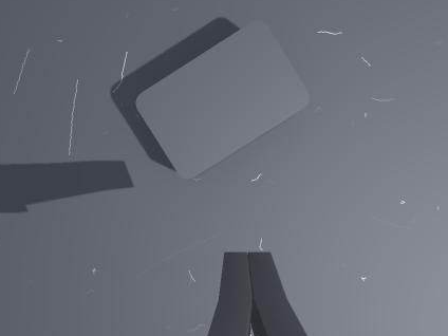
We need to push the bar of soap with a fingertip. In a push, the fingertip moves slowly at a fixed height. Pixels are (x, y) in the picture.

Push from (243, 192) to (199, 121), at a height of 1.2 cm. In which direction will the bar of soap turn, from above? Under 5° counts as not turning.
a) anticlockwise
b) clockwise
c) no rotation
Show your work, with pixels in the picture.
In the picture, it goes mostly up.
The center of mass is at (222, 105).
The push's line passes left of the center of mass.
Pushing up, left of the center of mass, turns it clockwise.
Answer: b
